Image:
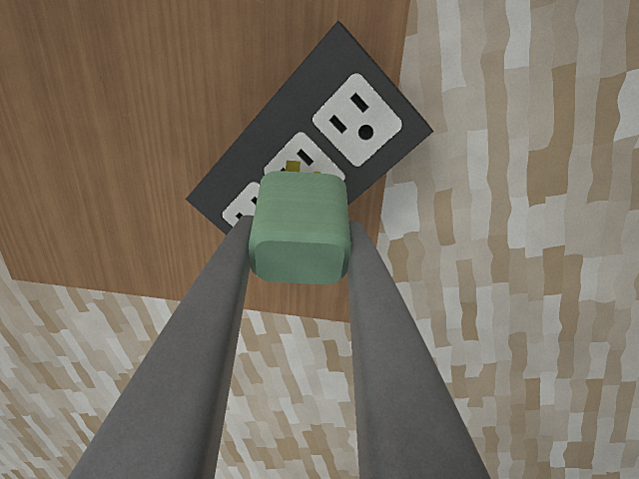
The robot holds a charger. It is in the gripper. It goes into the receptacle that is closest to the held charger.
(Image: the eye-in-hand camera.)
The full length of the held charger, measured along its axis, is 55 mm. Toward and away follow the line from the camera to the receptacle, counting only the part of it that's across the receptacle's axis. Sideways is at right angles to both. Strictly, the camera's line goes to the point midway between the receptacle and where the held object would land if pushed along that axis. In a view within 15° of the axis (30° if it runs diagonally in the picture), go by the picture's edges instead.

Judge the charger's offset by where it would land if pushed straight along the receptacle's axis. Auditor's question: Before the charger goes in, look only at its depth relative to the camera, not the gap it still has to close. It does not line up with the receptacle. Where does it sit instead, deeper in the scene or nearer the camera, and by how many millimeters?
Nearer the camera, 1.3 mm
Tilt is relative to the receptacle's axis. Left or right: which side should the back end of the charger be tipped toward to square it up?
Left
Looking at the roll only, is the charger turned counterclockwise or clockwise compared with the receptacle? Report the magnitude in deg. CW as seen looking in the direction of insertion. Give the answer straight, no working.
Counterclockwise, 39°
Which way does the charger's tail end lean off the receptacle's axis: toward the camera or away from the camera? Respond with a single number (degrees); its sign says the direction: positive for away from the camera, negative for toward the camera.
12
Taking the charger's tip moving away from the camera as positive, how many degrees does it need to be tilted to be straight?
12°
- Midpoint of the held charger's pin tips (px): (304,174)
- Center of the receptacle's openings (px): (303,174)
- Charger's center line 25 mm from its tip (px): (302,209)
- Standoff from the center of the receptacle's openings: 0.29 cm
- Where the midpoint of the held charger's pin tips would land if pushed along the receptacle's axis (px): (305,172)
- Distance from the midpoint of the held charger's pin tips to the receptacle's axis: 0.13 cm
